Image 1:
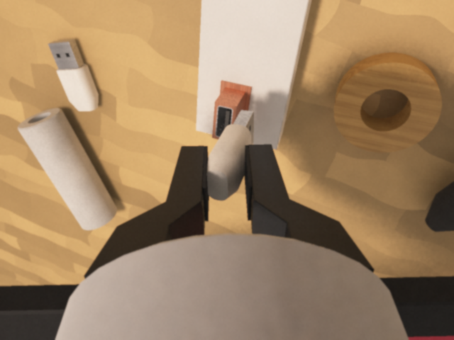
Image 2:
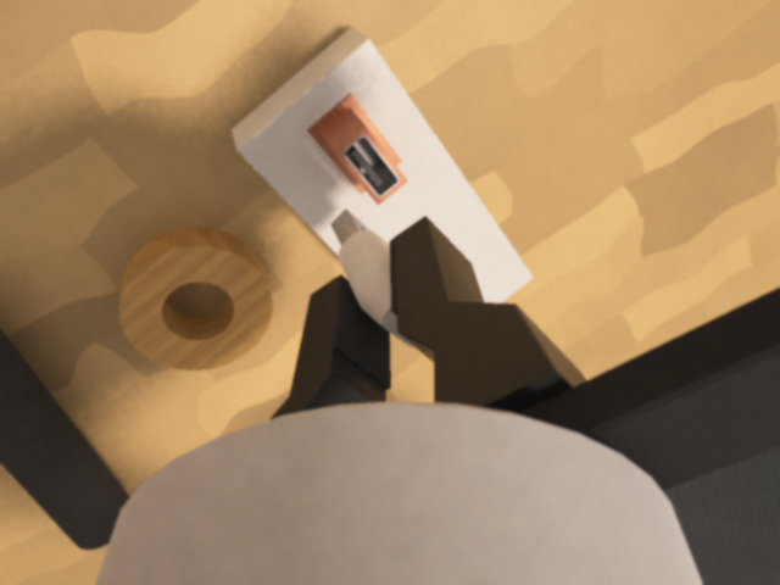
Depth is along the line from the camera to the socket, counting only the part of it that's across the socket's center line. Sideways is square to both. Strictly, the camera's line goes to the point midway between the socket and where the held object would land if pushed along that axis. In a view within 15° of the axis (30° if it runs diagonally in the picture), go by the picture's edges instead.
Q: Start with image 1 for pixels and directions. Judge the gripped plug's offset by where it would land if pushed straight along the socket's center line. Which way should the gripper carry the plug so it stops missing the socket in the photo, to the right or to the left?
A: It should carry it to the left.

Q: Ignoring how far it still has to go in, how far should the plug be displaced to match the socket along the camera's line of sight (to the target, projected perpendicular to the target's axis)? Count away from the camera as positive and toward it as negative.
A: +8.7 mm

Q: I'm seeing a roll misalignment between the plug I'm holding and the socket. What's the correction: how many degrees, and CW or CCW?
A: 7.7° CW

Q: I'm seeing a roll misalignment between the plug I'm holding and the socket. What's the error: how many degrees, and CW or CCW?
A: 7.7° CCW
